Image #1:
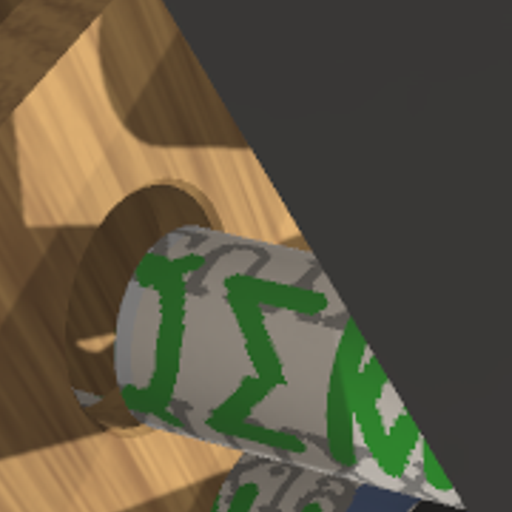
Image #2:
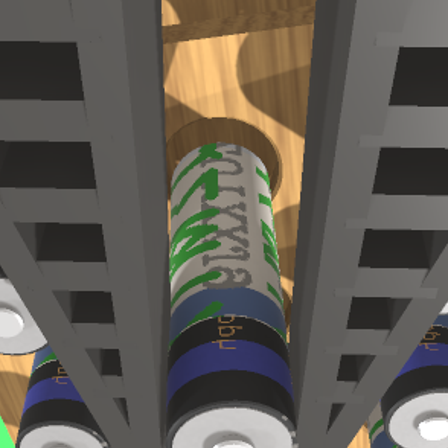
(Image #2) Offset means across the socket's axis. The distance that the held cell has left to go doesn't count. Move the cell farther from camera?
No
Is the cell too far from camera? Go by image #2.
Yes
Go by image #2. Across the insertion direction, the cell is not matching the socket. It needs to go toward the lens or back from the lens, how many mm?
Toward the lens, 1 mm.
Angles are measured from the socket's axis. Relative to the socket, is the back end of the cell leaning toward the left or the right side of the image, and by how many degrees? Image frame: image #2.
Toward the right side, 2 degrees
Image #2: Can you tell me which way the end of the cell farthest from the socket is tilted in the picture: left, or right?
Right
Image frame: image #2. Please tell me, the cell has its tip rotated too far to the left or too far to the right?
Too far to the left.
